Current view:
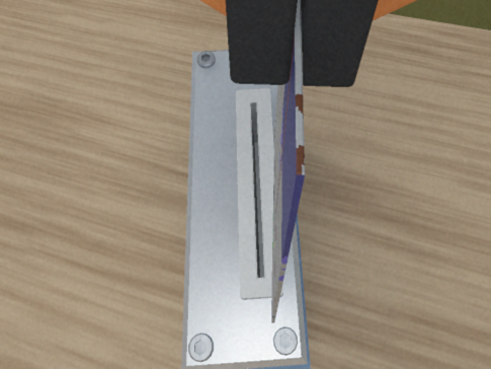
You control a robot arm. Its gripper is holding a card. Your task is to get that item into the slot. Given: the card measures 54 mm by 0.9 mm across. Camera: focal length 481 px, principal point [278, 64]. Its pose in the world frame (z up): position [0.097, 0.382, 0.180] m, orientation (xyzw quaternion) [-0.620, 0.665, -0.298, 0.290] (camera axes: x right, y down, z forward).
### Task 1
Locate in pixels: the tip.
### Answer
[274, 215]

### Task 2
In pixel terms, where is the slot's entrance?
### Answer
[256, 181]

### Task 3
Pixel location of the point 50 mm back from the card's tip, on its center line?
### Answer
[283, 124]

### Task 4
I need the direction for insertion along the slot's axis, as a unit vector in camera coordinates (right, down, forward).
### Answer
[0.00, 0.53, 0.85]

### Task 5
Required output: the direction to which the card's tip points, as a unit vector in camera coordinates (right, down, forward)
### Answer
[-0.04, 0.61, 0.79]

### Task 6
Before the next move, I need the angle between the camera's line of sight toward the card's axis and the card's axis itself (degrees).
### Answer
20.1 deg

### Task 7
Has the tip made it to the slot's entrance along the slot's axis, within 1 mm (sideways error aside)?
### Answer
No

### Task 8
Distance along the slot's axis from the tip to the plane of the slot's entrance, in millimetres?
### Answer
8.7 mm

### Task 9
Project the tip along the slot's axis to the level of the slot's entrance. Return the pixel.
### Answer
[274, 223]

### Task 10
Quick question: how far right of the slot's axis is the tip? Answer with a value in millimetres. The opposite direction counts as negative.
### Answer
4.5

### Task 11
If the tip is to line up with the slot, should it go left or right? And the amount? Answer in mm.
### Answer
Left, 4.5 mm

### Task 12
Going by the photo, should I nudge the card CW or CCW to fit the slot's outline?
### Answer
Nudge it 4.5° CCW.

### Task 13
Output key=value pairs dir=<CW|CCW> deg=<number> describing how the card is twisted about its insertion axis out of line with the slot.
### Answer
dir=CW deg=4.5

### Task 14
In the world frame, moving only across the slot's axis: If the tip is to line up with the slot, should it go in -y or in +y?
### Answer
+y

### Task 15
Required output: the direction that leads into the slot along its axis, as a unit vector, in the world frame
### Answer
[0.29, 0.00, -0.96]

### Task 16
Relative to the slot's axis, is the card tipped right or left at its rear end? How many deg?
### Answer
Right, 2.8 deg

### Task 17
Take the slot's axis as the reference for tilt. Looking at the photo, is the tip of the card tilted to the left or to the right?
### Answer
To the left.

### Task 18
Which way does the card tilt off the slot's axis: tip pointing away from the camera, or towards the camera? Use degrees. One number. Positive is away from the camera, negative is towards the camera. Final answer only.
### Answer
-5.0

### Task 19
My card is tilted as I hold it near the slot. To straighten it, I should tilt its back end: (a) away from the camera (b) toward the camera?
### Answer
b

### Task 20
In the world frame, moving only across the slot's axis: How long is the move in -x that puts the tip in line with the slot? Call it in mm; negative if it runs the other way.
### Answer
-12.5

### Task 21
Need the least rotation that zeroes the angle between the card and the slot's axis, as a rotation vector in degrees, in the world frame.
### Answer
[-3, -5, -1]

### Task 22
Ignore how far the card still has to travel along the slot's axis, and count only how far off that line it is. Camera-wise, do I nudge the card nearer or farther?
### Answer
farther

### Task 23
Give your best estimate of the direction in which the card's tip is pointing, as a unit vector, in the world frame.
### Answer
[0.21, 0.05, -0.98]
